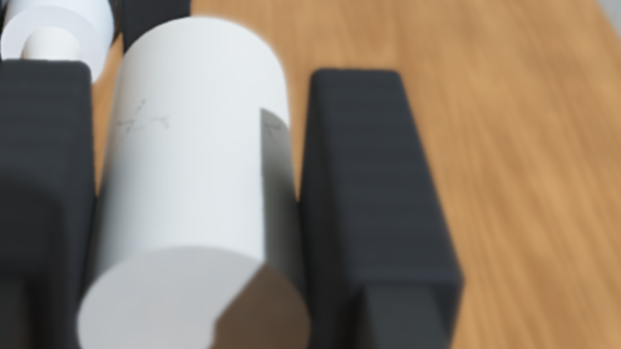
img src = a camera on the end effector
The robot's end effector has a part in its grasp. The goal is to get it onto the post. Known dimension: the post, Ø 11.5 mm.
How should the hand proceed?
Shift the part 14 mm left and 3 mm away from the camera. Then guide it straight on.

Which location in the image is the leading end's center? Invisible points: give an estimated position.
(200, 92)

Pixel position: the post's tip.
(45, 81)

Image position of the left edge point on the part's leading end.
(115, 79)

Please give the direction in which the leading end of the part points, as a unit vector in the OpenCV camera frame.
[0.00, -0.60, 0.80]

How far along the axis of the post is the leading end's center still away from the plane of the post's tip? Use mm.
2 mm

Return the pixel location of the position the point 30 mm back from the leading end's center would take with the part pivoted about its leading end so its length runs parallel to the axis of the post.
(194, 320)

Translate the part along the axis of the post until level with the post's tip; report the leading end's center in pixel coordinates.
(200, 78)
